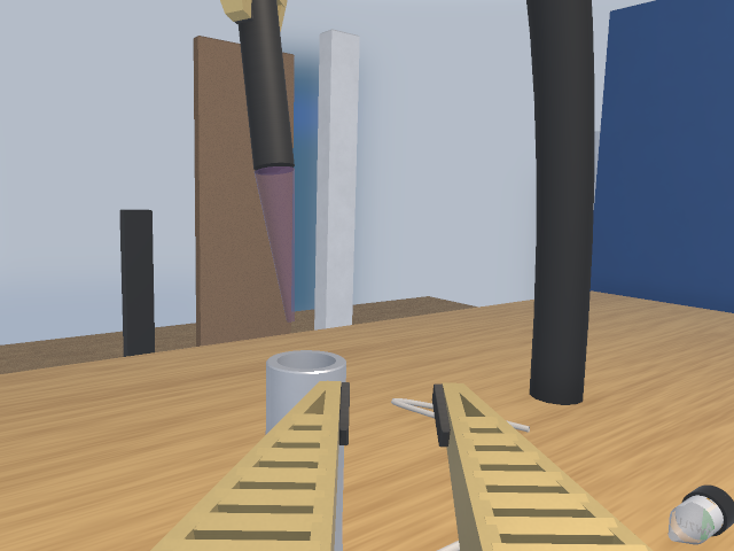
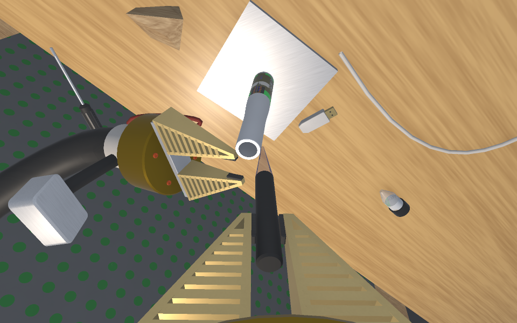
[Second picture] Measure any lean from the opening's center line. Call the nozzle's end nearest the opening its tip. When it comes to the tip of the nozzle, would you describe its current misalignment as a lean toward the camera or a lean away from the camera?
Away

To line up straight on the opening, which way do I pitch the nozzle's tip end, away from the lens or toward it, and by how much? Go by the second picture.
Toward the lens, 10°

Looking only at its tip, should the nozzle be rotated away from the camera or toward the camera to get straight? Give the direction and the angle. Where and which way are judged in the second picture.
Toward the camera, 10°

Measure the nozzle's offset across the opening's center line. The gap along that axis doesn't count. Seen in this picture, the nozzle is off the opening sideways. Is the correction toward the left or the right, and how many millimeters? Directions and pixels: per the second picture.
Toward the left, 11.1 mm

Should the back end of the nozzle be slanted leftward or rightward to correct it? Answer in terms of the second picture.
It should be slanted leftward.

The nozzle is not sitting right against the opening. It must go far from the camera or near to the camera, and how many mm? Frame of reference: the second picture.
Far from the camera, by 10.3 mm.
